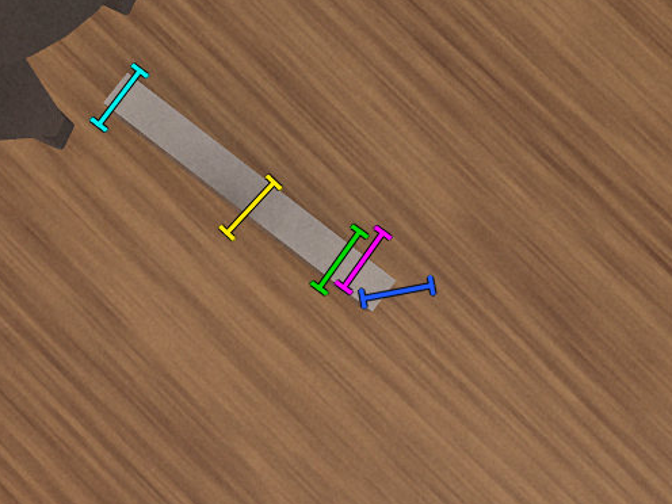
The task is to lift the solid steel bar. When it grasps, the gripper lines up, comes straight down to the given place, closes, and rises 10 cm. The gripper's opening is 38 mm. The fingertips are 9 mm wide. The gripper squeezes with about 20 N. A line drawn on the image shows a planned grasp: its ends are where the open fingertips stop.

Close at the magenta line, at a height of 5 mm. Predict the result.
A finger hits the solid steel bar on the way in.
